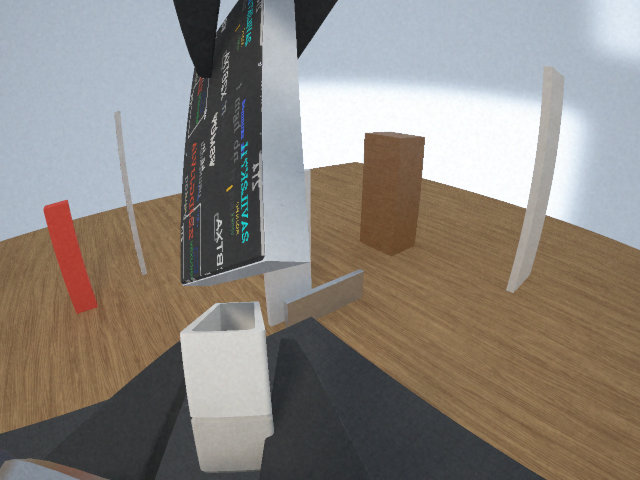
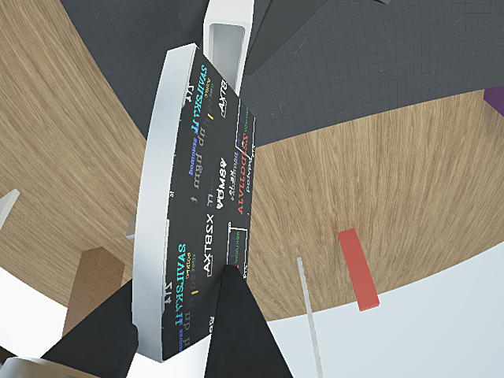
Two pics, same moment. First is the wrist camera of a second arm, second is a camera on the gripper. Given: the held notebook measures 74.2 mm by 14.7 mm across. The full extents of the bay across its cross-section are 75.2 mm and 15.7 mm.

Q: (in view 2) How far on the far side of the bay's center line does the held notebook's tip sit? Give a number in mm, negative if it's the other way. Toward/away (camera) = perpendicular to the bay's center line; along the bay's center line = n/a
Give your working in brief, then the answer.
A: View 2: leading end at x=220, y=91, bay at x=222, y=77
View 1: leading end at x=228, y=277, bay at x=232, y=312
Let g be the gap along the axis, d the offset away from view 2's camera, and s the offset to the right in view 2
s ≈ 0.0 mm
In view 2 it looks 6.8 mm out along the axis: 0.77 g + 0.64 d = 6.8
In view 1 it looks 11.7 mm out along the axis: 0.99 g + 0.11 d + 0.01 s = 11.7
Solving: g = 12.3 mm, d = -4.1 mm
So: -4.1
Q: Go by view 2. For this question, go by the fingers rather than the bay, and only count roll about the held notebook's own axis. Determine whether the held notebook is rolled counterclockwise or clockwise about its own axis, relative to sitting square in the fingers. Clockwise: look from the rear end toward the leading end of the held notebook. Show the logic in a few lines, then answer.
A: Across its leading end, its midline runs from x=209, y=92 to x=232, y=89
Square in the fingers, that would run from x=208, y=90 to x=233, y=91
So it's rolled about 20° counterclockwise
So: Counterclockwise
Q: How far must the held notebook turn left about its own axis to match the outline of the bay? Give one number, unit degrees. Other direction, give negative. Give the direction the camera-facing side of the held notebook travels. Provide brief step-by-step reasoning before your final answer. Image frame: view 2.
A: Across its leading end, its midline runs from x=209, y=92 to x=232, y=89
Matched to the bay, that would run from x=208, y=90 to x=233, y=92
So it's rolled about 27° left
So: -27
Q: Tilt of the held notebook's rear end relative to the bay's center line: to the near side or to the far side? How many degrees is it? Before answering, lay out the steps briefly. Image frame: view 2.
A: If it were straight, the held notebook would be seen about 53° from end-on
It's seen about 60° from end-on
Its rear end leans 60 - 53 = 7° to the far side, so its leading end points to the near side
So: Far side, 7 degrees
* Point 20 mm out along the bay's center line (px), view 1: x=229, y=254
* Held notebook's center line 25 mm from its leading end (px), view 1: x=227, y=205
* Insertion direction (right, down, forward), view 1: [0.05, 0.99, -0.09]
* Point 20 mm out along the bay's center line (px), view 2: x=218, y=108
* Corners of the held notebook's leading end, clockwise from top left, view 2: x=168, y=51, x=194, y=43, x=256, y=119, x=237, y=121
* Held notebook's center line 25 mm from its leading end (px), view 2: x=215, y=137
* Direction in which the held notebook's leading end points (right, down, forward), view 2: [0.06, -0.98, 0.17]
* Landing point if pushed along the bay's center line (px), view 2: x=223, y=72
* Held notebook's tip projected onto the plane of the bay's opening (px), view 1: x=230, y=313
